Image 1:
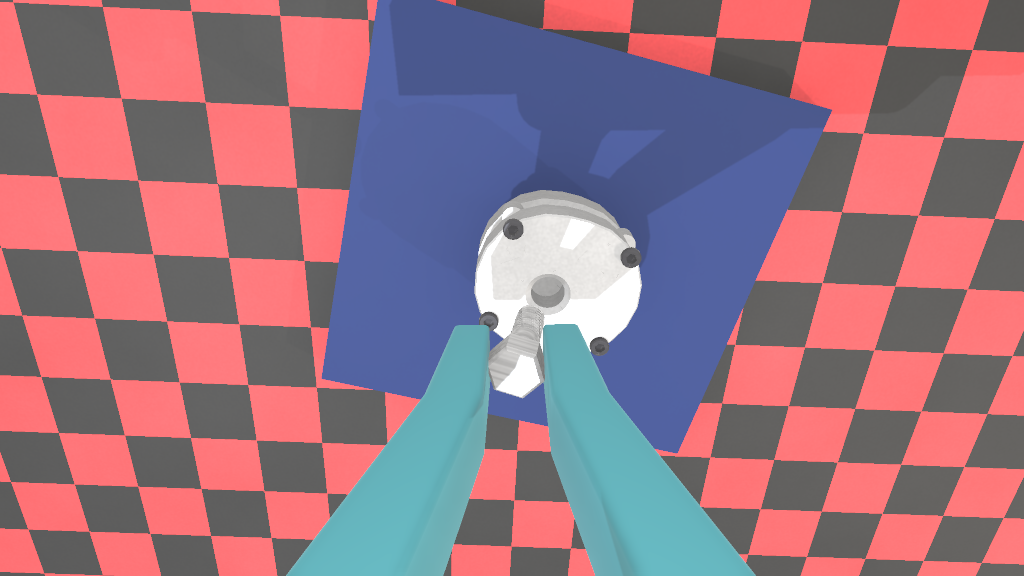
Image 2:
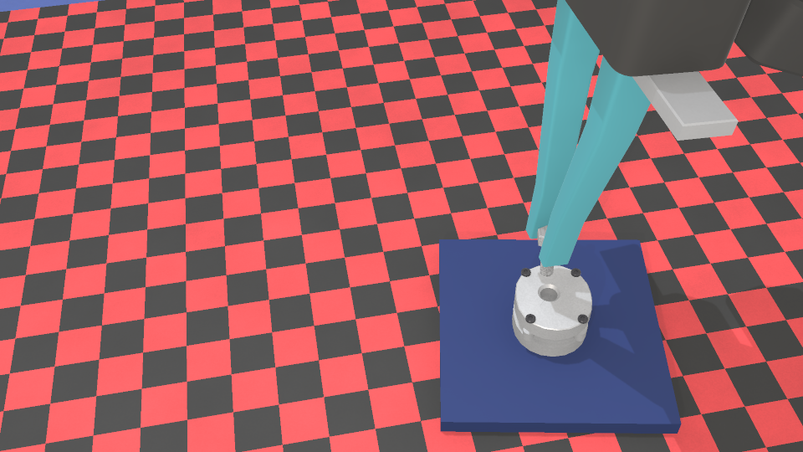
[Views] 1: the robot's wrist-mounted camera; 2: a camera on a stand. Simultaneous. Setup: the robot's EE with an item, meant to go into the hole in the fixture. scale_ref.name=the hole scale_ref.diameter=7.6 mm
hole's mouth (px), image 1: (548, 294)
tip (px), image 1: (531, 317)
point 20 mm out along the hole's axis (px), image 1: (553, 338)
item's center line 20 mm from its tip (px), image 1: (516, 365)
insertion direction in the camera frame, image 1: [0.00, -0.40, 0.91]
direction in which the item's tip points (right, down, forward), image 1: [0.16, -0.39, 0.91]
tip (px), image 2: (546, 272)
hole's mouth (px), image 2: (549, 292)
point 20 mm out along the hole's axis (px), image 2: (554, 263)
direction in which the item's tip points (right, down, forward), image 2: [0.04, 0.79, 0.61]
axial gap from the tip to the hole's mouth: 9.3 mm
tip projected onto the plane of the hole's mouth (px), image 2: (544, 286)
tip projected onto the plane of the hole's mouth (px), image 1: (529, 298)

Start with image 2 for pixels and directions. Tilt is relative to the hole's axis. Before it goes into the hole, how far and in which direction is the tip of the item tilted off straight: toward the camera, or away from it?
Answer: 8° toward the camera

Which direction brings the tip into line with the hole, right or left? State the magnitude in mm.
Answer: right, 2.5 mm

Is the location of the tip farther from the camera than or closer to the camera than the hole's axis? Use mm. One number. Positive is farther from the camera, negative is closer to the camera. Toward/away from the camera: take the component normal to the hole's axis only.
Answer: +3.2
